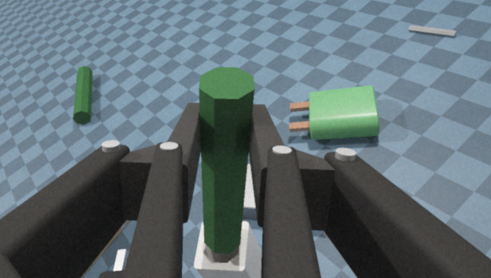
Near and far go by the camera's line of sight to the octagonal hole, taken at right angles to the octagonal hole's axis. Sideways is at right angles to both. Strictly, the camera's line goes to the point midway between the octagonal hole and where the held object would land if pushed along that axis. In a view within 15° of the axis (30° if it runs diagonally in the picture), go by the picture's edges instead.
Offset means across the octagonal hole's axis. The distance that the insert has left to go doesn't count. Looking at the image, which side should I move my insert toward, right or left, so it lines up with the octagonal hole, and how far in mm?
Left, 2 mm

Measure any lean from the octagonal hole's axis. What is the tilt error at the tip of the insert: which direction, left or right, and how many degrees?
Left, 17°

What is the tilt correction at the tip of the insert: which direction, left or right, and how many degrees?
Right, 17°
